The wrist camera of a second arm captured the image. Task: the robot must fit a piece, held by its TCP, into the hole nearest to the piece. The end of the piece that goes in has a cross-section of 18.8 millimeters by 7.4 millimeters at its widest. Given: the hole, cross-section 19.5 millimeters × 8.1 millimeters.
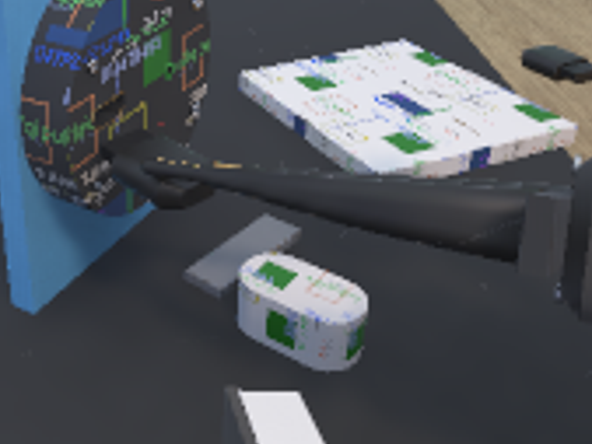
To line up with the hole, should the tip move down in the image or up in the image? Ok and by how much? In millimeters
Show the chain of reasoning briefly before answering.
Tip at (119, 144), hole at (108, 112)
Gap along the axis ≈ 6.8 mm
Pushed straight in, it lands at (103, 140)
Its miss has a component of 28.1 px down in the image
Scale that way ≈ 2.8 px/mm
Offset = 28.1 / 2.8 = 10.0 mm
=> up, 10.0 mm
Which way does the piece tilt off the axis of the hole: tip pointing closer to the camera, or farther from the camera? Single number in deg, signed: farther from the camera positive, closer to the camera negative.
14
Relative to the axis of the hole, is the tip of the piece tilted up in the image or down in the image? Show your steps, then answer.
Tip at (119, 144)
30 mm back along its center line: (177, 180)
If it were straight, that would be at (195, 166)
The difference has a component of 17.5 px down in the image
At about 3.02 px/mm, that's 17.5 / 3.02 = 5.8 mm
Its back end leans asin(5.8 / 30) = 11° that way, so its tip points up in the image
=> up
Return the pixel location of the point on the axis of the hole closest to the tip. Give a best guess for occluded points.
(124, 116)
